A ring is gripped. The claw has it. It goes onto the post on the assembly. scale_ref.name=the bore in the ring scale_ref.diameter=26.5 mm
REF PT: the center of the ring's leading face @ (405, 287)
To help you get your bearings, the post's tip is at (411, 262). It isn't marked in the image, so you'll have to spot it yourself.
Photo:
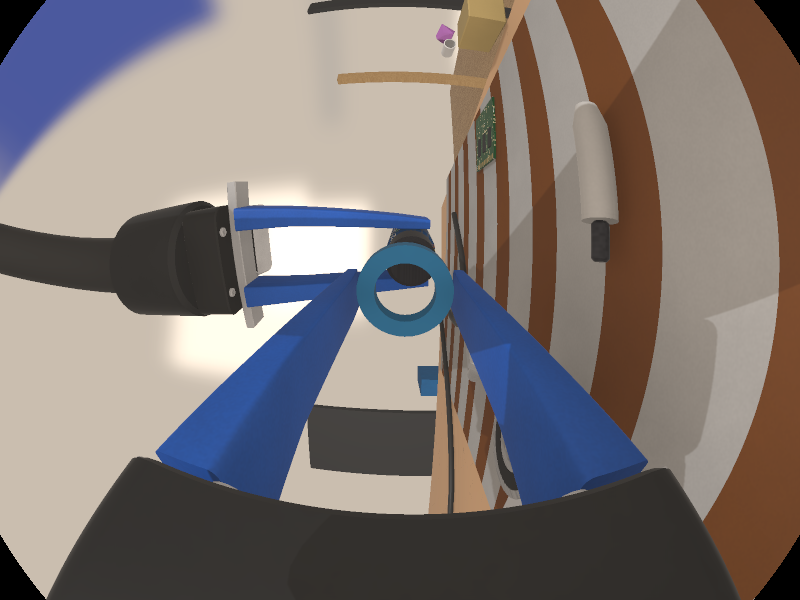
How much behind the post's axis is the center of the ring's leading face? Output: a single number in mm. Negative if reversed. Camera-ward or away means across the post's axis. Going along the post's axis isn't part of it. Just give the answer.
10.5
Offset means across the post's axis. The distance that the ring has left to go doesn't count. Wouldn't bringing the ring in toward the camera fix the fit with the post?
Yes
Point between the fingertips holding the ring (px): (405, 288)
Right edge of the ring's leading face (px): (451, 287)
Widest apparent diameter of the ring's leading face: 92 px
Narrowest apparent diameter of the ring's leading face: 87 px
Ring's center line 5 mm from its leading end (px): (405, 291)
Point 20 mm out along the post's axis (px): (412, 275)
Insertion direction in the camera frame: [0.02, -0.37, 0.93]
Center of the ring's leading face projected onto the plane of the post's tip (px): (405, 284)
